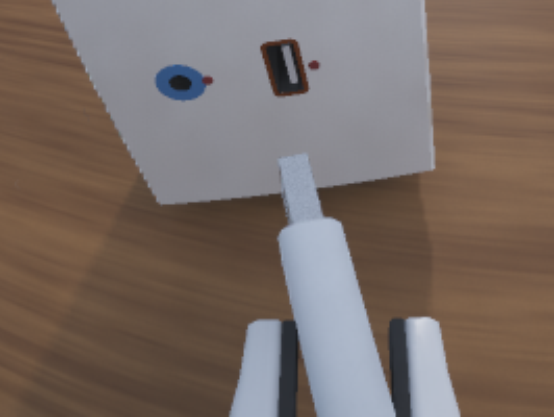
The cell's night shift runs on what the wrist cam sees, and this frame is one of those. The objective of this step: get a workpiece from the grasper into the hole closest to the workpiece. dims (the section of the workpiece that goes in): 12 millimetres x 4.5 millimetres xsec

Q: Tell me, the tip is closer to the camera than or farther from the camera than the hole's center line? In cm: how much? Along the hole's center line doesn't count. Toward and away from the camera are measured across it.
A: Closer, 0.1 cm

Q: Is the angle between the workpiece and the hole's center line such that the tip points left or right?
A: Left

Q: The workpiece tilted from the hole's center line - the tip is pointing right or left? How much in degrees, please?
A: Left, 8.7 deg

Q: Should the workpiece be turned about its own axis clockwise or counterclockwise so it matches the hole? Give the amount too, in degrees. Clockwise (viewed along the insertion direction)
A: Counterclockwise, 7.1 deg

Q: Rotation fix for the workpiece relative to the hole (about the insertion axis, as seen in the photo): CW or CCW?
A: CCW

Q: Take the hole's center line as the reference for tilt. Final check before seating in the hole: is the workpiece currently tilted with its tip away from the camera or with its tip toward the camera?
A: It is tilted with its tip 6.0° toward the camera.
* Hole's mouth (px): [285, 69]
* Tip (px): [294, 174]
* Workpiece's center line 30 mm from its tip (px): [338, 357]
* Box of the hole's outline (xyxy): [265, 42, 304, 93]
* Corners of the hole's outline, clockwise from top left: [265, 46], [292, 42], [304, 90], [278, 93]
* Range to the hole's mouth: 12.3 cm
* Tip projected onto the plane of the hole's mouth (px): [288, 65]
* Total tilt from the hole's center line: 10.6 deg
